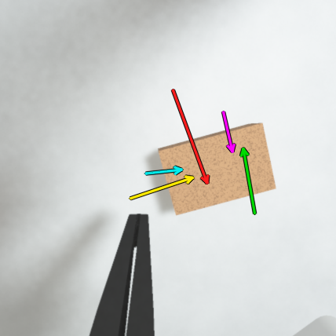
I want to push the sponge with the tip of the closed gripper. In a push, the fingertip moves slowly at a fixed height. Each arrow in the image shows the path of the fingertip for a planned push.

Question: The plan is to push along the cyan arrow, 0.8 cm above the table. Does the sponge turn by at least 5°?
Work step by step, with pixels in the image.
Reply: The push goes from (146, 173) to (181, 169).
In the image, it goes mostly right.
The center of mass is at (214, 167).
The push's line passes through the center of mass.
Pushing right, through the center of mass, slides it with almost no turn.
Answer: No
